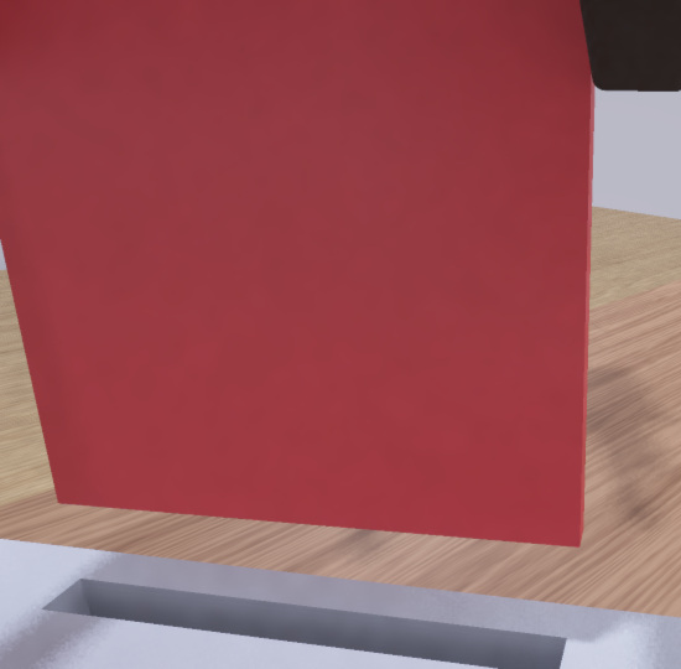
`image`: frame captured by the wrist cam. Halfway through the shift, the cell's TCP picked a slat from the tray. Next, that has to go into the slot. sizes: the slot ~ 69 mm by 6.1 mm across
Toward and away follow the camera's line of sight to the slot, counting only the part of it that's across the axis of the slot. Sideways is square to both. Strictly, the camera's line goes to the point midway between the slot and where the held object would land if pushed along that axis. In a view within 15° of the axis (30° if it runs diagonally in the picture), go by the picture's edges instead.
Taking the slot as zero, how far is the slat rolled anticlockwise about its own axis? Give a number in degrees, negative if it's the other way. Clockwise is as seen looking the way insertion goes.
+2
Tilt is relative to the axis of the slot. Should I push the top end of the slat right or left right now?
Left
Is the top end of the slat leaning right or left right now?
Right
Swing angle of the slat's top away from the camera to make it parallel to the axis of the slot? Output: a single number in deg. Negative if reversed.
-3
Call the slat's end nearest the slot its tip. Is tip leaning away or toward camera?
toward
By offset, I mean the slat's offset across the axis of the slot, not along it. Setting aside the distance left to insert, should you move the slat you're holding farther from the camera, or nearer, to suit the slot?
Nearer
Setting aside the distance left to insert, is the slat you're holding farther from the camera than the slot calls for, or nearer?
Farther
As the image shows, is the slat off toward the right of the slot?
Yes
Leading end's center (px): [317, 517]
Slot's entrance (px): [299, 623]
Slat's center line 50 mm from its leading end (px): [275, 93]
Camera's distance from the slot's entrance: 10.2 cm
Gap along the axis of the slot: 14.5 mm
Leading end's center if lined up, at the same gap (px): [284, 528]
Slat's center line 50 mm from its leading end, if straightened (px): [257, 92]
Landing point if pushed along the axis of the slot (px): [330, 610]
